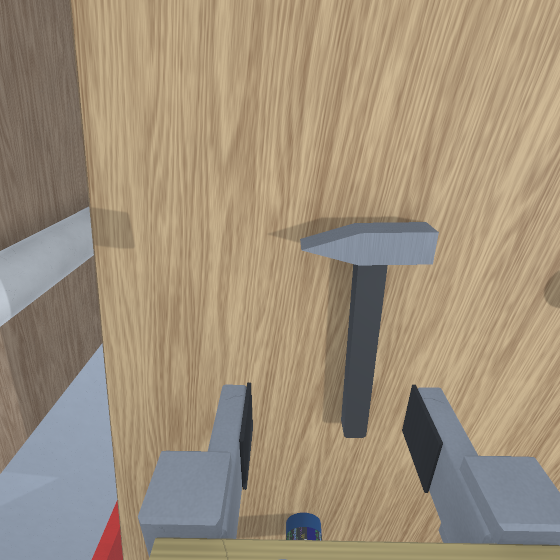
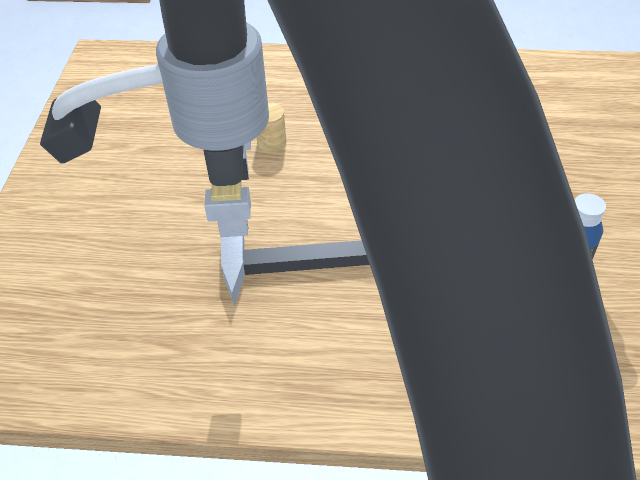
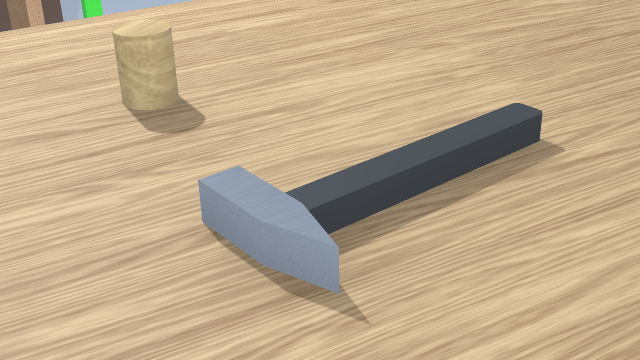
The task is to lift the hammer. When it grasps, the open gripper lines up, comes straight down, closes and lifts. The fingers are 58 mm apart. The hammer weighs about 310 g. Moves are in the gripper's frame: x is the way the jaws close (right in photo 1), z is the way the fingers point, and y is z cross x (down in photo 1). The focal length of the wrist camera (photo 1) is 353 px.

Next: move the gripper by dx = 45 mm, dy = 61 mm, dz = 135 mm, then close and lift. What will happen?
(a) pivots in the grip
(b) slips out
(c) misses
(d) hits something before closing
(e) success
e

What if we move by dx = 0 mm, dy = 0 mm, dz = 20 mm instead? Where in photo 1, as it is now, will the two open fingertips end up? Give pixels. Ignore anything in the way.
[256, 369] and [391, 371]

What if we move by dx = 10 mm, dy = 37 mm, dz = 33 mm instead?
[279, 410] and [393, 412]

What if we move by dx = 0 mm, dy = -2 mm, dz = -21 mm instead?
[246, 448] and [427, 451]

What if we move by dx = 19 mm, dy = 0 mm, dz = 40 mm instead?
[298, 342] and [419, 344]

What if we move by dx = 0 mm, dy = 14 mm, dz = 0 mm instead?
[253, 431] and [400, 433]

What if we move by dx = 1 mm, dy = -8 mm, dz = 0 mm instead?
[255, 389] and [413, 392]

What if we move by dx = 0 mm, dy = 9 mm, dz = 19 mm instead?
[256, 387] and [389, 389]
